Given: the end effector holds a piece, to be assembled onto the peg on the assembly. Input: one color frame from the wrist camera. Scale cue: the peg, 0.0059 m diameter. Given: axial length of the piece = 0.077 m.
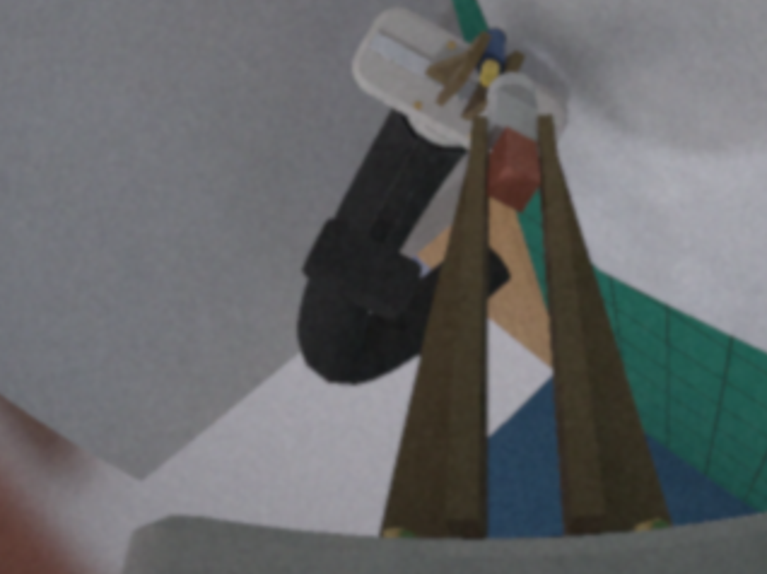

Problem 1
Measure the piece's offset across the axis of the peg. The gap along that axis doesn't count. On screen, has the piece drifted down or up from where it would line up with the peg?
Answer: Down
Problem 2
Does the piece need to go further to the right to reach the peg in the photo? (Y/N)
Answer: N
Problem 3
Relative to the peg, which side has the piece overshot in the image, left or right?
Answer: Right
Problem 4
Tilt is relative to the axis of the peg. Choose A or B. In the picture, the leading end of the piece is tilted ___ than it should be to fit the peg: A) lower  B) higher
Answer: B
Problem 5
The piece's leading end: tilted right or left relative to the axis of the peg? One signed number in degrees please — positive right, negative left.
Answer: 0
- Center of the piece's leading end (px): (511, 95)
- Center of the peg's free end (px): (489, 78)
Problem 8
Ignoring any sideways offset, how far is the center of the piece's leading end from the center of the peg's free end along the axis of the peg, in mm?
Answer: Unclear from nearly end-on: roughly 0 to 19 mm. A look from the side would help.
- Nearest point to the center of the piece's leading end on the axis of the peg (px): (488, 80)
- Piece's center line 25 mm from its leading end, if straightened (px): (512, 113)
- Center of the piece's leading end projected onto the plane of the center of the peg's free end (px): (511, 93)
